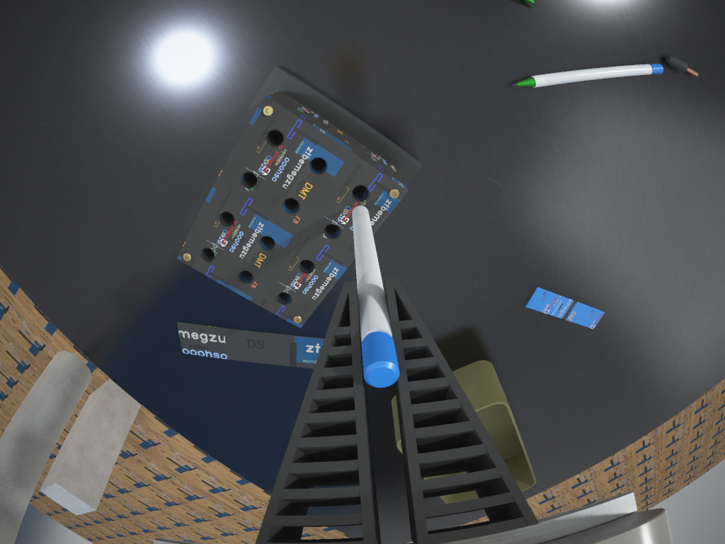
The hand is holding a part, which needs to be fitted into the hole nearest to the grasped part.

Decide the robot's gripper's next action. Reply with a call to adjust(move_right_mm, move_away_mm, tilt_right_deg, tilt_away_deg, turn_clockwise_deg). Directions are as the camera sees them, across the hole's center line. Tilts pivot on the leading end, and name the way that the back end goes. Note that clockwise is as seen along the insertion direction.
adjust(1.1, -5.1, -1, 3, 0)
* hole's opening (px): [360, 194]
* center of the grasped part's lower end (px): [359, 204]
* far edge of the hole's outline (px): [361, 202]
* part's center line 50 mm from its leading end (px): [363, 238]
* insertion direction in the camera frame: [-0.04, -0.49, 0.87]
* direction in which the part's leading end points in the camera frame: [-0.06, -0.45, 0.89]
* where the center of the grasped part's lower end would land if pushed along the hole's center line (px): [359, 203]
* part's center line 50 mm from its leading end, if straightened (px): [362, 244]
